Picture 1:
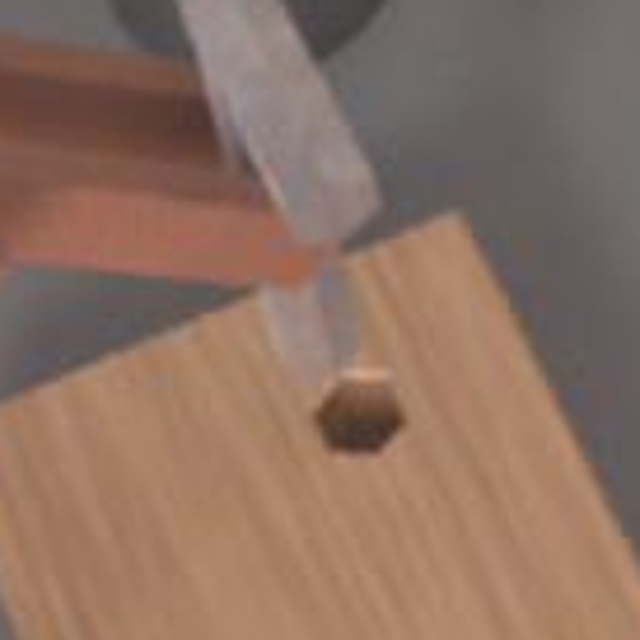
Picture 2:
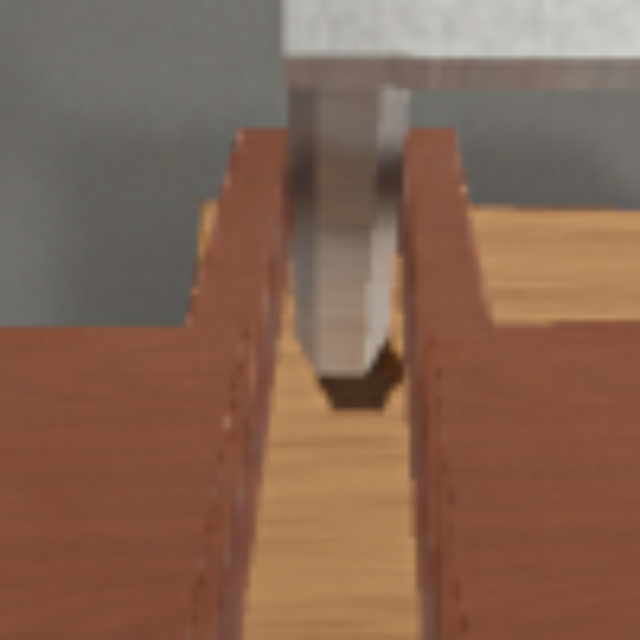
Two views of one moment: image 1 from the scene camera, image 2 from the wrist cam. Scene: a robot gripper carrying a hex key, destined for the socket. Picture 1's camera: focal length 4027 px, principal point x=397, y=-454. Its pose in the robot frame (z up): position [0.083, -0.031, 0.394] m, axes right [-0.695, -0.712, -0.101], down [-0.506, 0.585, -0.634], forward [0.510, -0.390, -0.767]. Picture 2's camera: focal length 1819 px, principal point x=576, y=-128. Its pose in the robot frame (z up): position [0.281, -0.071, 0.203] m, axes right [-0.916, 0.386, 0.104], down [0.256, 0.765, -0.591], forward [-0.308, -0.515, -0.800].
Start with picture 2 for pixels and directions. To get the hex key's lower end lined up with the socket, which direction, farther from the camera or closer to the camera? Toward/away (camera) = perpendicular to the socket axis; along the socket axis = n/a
Farther

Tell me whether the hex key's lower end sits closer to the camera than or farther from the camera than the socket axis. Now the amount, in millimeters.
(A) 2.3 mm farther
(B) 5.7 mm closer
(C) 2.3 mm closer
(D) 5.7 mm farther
C

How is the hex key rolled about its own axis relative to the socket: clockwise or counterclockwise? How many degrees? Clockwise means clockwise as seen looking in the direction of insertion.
2 degrees counterclockwise
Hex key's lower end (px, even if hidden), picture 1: x=318, y=344
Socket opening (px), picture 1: x=359, y=412
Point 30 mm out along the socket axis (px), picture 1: x=327, y=270
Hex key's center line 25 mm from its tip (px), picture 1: x=288, y=224
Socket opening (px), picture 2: x=358, y=367
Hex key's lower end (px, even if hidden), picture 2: x=340, y=338
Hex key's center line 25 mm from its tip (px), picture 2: x=344, y=231
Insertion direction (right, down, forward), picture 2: [-0.10, 0.59, 0.80]
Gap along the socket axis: 13.8 mm
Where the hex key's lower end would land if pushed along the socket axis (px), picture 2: x=340, y=388
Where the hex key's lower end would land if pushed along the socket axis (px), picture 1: x=333, y=407
